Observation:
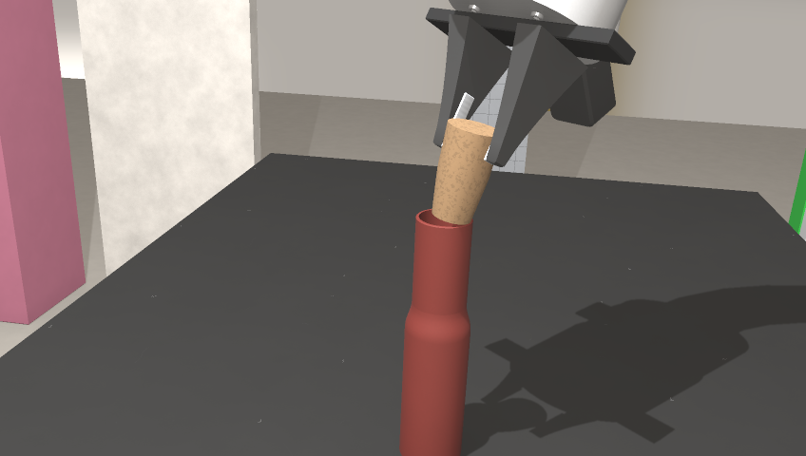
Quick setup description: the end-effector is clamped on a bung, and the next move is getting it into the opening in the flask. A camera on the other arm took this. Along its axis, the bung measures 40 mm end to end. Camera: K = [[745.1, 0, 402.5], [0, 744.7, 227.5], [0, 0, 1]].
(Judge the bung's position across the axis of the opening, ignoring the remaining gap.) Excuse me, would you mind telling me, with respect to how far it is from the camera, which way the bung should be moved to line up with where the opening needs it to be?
Farther from the camera

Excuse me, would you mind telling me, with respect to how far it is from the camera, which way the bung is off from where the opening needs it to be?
Too near the camera

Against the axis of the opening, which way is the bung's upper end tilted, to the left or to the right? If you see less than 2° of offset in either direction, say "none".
Right

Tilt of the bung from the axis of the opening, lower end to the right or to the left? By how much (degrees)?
Left, 11°

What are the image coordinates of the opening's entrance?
(444, 217)

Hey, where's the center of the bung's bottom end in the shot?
(451, 216)

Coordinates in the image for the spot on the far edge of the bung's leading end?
(451, 209)

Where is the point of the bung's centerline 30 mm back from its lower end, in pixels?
(469, 150)

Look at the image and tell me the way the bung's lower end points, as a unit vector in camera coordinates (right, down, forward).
[-0.22, 0.91, 0.36]

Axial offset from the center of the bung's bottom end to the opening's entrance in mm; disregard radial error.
2 mm

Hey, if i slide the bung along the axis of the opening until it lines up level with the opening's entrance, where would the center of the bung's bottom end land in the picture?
(451, 220)

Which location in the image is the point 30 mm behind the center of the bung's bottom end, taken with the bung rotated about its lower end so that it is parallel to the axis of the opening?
(455, 148)
